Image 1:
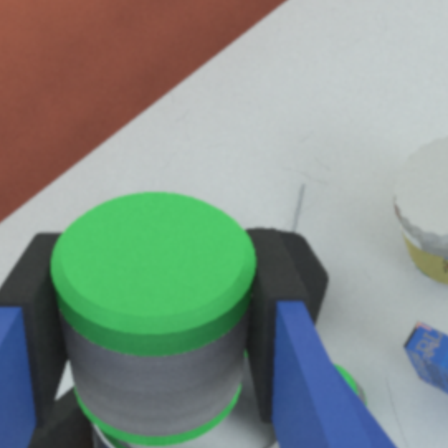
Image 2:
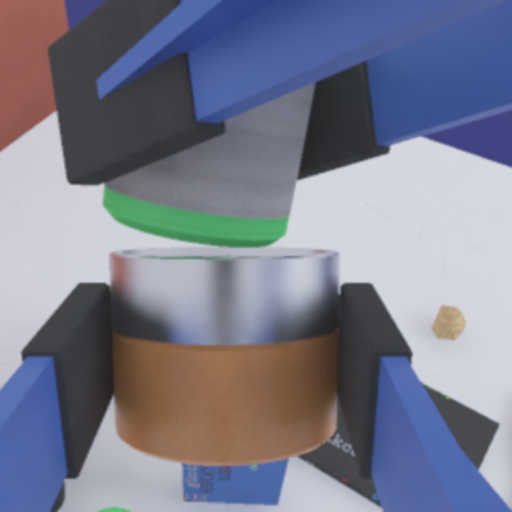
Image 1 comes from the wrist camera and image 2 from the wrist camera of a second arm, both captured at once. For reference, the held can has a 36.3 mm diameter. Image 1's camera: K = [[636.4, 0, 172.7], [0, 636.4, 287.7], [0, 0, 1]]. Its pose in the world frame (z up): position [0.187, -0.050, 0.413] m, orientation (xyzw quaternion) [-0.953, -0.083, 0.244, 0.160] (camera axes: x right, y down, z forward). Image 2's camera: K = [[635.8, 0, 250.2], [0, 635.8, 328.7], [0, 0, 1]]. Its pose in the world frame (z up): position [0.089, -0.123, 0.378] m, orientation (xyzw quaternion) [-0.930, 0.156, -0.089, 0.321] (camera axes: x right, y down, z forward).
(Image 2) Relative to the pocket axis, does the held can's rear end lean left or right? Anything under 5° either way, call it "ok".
right
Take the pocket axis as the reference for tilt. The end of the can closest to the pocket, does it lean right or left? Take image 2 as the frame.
It leans left.
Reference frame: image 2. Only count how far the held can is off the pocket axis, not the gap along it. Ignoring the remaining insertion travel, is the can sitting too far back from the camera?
No.
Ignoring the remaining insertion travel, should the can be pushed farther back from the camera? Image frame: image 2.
Yes.
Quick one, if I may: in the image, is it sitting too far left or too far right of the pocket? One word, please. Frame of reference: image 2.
left
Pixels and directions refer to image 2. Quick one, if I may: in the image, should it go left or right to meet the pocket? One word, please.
right
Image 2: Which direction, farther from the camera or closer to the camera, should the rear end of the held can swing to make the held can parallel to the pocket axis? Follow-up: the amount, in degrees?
10° farther
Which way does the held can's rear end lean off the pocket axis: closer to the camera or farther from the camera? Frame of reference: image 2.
closer
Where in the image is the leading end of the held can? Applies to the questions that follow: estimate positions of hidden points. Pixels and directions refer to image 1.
[158, 377]
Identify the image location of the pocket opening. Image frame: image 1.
[196, 393]
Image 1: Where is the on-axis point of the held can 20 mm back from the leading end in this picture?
[155, 317]
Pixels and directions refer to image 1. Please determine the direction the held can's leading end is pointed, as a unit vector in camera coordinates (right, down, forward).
[0.01, 0.69, 0.72]
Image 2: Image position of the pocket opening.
[225, 251]
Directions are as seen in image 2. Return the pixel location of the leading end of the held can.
[194, 226]
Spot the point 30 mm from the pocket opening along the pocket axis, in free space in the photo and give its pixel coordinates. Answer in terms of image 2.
[224, 101]
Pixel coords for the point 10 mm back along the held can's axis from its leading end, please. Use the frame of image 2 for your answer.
[202, 176]
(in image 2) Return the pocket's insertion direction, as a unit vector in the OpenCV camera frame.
[0.00, 0.99, 0.17]
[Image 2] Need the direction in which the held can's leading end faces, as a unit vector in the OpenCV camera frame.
[-0.17, 0.93, 0.31]
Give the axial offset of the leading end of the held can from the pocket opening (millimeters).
5.0
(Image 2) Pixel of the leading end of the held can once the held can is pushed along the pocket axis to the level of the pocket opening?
[195, 252]
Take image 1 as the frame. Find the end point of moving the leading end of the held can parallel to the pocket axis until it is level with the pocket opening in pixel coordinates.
[158, 394]
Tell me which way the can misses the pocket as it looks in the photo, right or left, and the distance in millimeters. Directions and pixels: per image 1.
Left, 8.5 millimeters
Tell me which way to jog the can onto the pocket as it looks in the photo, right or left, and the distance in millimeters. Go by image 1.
Right, 8.5 millimeters
